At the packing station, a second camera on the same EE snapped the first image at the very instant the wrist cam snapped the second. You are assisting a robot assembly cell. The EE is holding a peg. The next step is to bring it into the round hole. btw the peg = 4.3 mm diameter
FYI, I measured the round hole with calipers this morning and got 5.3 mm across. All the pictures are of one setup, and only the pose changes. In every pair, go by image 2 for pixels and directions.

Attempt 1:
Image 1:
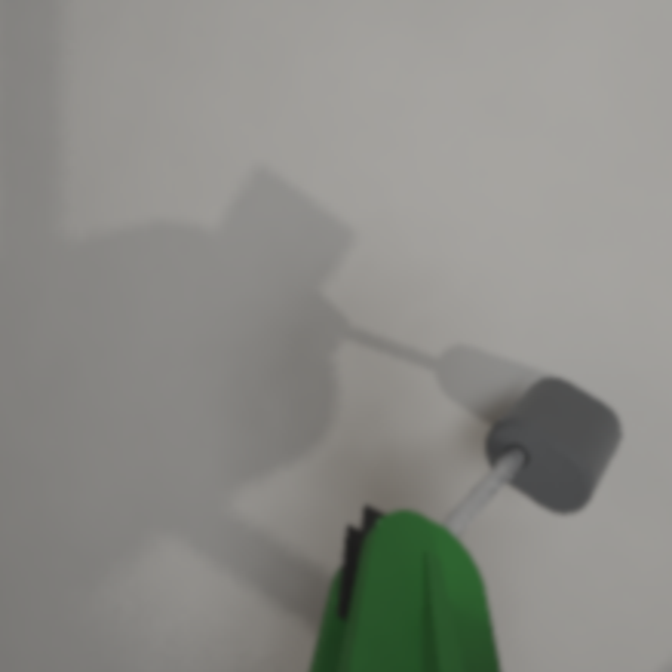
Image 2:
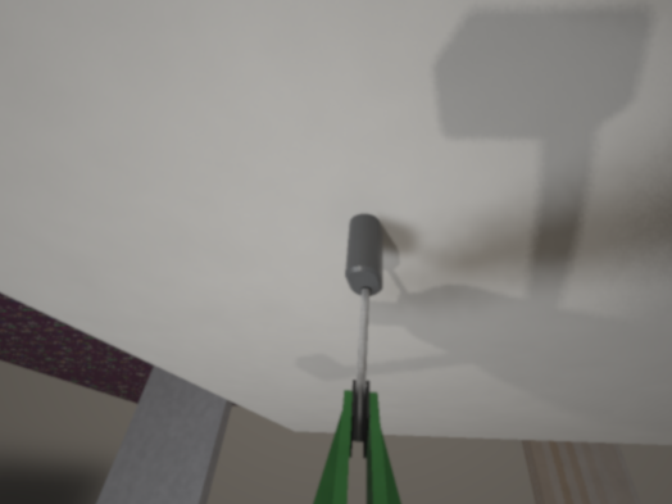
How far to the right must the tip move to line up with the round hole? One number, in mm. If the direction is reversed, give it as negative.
0.3
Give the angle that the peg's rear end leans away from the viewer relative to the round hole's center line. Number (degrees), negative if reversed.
1
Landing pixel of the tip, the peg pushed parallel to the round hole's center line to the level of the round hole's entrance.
(365, 289)
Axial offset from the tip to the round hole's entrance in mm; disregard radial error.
0.2 mm

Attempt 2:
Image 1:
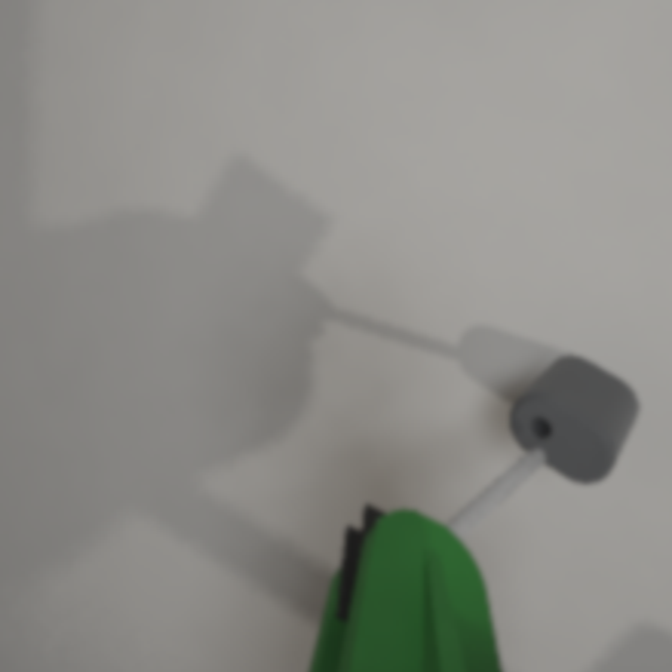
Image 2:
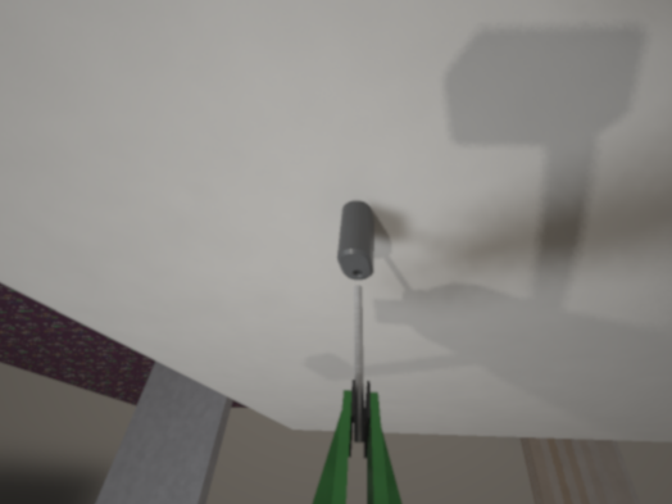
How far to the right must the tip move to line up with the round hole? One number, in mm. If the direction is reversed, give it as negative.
-0.4
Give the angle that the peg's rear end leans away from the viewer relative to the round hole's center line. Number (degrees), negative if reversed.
5
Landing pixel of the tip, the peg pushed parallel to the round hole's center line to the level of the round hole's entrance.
(358, 269)
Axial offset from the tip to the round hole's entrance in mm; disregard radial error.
10.5 mm

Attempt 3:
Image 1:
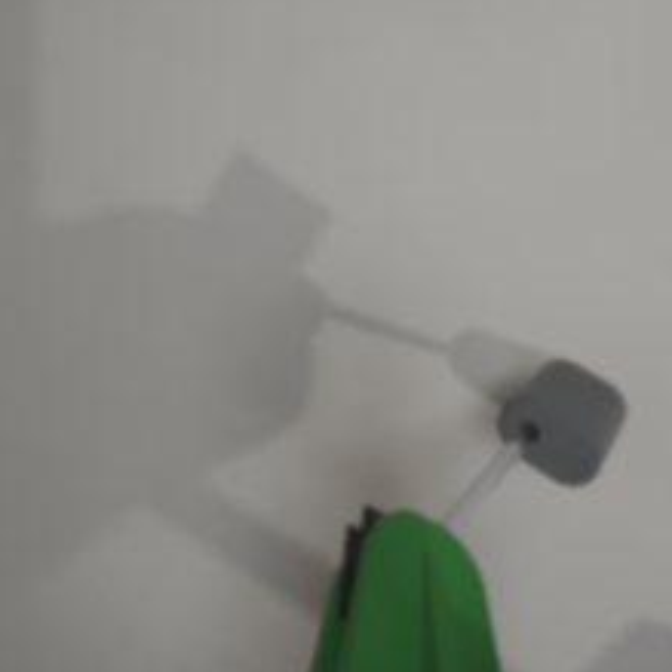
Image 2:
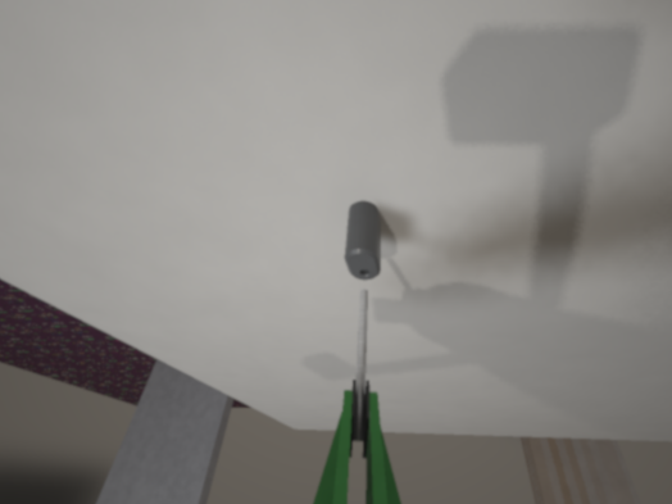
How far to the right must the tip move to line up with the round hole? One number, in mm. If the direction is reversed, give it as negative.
0.0
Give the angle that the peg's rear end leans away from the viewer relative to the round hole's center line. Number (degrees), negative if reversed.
0
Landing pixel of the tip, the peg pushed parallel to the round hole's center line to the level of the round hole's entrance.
(364, 273)
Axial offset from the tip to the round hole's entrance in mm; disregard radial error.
11.3 mm

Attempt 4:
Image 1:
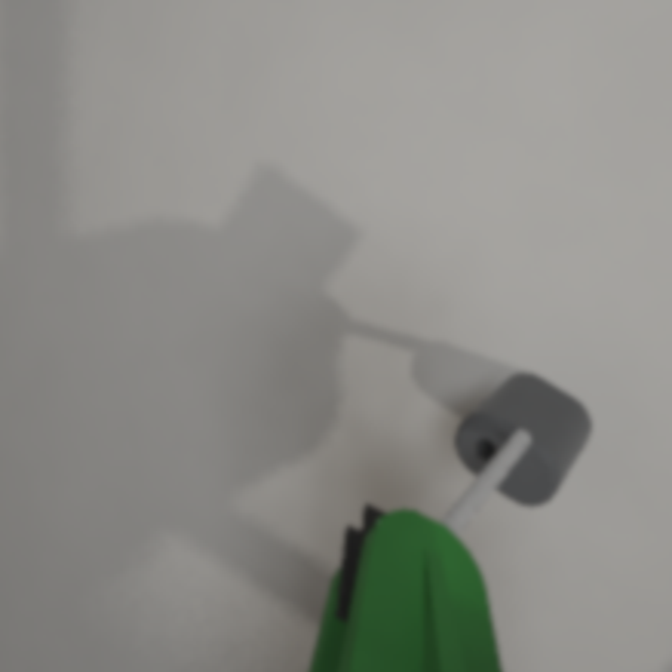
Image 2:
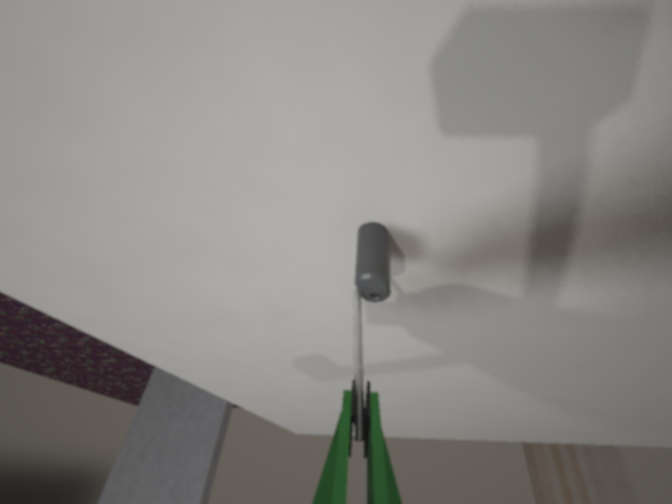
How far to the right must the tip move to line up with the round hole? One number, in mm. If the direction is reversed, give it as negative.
9.5
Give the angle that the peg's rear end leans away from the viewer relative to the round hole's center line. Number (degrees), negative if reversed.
0
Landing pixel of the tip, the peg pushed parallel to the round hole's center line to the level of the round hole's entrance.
(356, 290)
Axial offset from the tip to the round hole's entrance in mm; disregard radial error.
0.3 mm

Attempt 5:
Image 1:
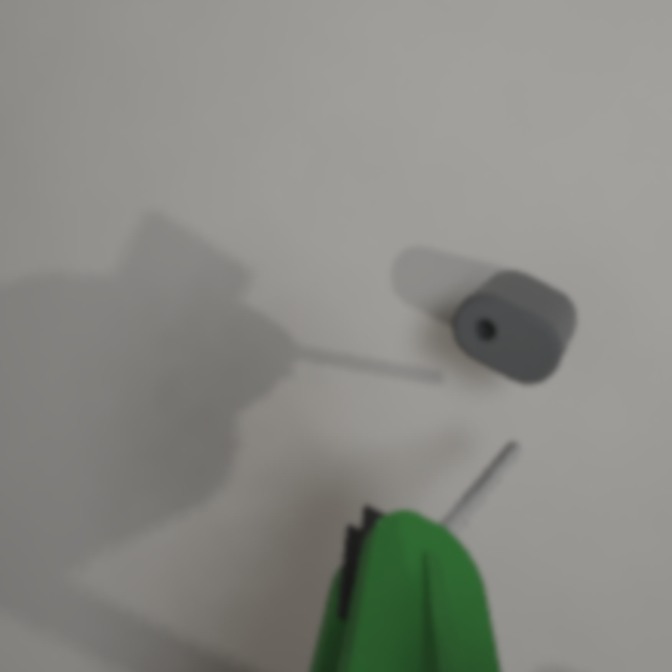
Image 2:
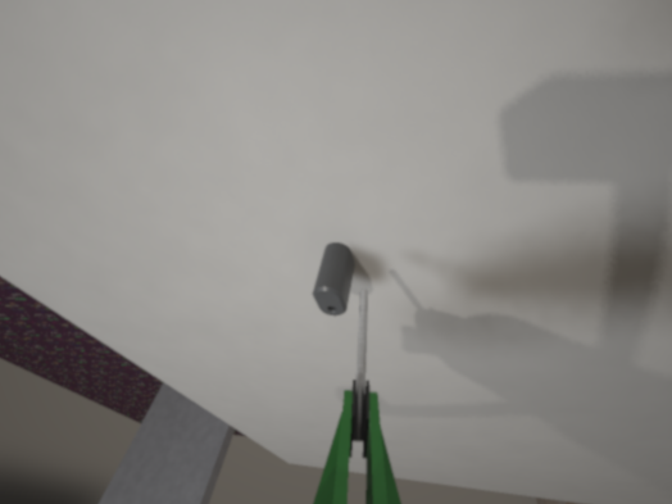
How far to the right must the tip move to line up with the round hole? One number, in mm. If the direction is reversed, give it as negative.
-15.5
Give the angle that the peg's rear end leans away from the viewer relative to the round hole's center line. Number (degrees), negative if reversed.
5
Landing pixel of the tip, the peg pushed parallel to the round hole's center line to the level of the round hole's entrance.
(364, 289)
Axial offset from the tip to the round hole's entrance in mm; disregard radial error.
0.9 mm
